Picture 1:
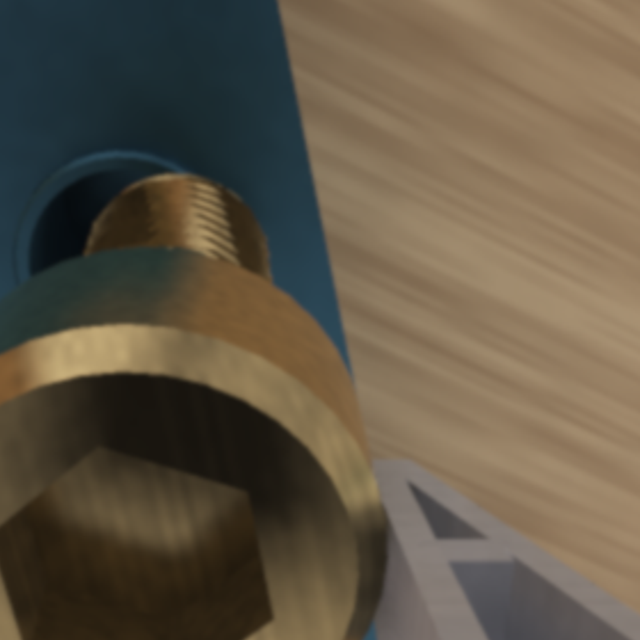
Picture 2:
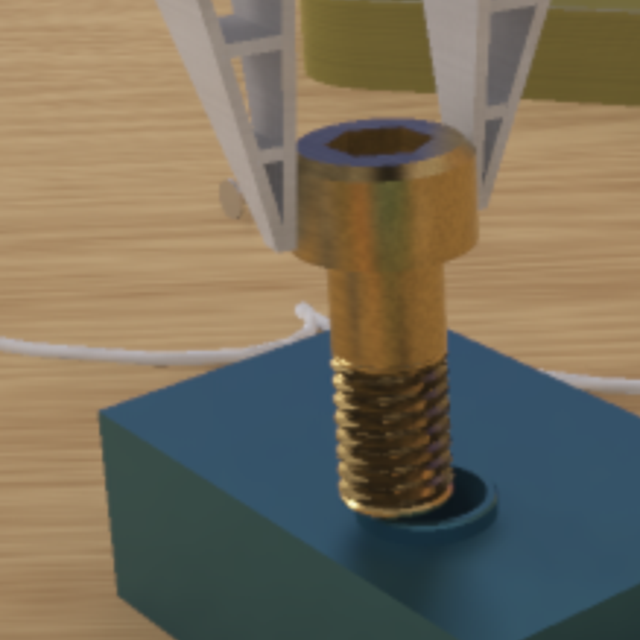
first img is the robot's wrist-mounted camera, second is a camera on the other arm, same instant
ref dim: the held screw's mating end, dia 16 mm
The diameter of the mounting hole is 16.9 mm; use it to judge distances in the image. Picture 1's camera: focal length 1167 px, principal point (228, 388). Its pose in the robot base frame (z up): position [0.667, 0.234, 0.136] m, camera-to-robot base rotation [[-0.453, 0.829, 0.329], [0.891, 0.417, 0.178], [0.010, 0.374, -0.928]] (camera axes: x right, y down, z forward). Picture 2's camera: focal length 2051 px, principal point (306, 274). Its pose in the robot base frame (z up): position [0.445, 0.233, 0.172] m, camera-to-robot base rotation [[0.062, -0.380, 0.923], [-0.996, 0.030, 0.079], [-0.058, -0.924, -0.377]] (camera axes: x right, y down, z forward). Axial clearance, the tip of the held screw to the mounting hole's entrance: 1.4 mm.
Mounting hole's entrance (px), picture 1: (123, 264)
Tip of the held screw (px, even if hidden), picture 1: (178, 258)
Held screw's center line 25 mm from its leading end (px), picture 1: (162, 371)
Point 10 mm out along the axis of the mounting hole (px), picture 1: (114, 298)
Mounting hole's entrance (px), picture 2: (426, 492)
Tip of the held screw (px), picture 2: (396, 494)
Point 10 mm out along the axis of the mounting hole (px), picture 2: (423, 427)
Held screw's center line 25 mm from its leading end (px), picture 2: (388, 323)
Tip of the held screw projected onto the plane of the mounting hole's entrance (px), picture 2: (396, 503)
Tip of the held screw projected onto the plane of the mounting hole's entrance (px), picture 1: (179, 254)

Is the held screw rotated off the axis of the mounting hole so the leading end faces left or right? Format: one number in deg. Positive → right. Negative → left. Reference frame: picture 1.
0

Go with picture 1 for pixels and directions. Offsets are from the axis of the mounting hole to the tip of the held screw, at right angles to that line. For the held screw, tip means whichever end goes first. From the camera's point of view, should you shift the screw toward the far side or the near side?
The far side

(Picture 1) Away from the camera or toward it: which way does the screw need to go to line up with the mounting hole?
away

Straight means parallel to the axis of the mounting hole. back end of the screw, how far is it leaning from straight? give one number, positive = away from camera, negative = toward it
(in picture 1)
+2°

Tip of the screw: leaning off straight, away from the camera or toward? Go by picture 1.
Toward
